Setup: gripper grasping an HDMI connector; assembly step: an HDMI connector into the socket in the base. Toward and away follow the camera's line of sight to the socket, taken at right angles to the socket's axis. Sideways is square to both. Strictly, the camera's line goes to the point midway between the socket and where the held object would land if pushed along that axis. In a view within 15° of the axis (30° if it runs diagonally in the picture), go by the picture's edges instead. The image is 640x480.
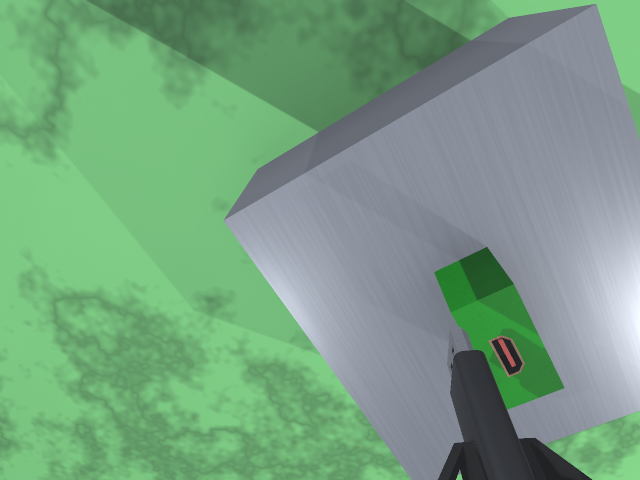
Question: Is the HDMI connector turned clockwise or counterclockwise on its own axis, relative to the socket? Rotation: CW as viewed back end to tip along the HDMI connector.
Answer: Clockwise

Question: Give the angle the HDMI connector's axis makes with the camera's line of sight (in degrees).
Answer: 50.2 deg

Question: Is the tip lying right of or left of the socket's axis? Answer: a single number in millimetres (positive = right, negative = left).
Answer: -11.7

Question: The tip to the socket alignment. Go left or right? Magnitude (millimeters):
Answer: Right, 11.7 mm

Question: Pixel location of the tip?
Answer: (456, 345)

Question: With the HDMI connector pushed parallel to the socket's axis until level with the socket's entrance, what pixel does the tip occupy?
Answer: (445, 315)

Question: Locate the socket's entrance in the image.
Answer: (508, 355)

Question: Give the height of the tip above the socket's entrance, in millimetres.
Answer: 14.3 mm

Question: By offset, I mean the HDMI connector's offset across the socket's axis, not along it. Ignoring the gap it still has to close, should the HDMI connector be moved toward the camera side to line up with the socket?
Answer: No

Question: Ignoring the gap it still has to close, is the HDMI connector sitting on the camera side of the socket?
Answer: Yes

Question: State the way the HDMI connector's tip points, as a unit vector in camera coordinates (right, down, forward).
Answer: [0.00, -0.57, 0.82]

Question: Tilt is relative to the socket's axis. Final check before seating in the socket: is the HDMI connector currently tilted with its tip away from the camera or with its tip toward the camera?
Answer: It is tilted with its tip 10.7° toward the camera.

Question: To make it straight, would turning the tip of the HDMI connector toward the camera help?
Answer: No

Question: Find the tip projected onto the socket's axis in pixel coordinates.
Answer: (526, 388)
